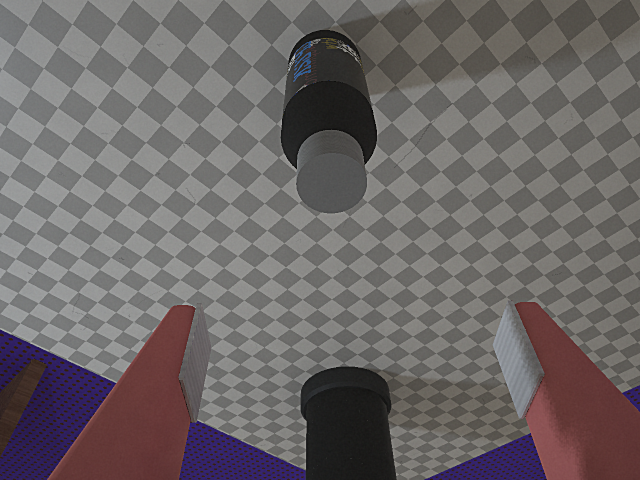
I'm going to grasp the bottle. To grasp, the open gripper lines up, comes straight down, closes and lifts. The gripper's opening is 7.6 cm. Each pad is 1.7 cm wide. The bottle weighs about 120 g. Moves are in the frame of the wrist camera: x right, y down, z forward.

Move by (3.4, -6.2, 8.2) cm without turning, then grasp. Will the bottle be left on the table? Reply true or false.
true

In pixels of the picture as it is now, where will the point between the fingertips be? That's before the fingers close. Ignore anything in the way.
(419, 146)

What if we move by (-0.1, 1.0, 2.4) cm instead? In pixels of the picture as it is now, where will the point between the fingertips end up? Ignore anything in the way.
(344, 344)
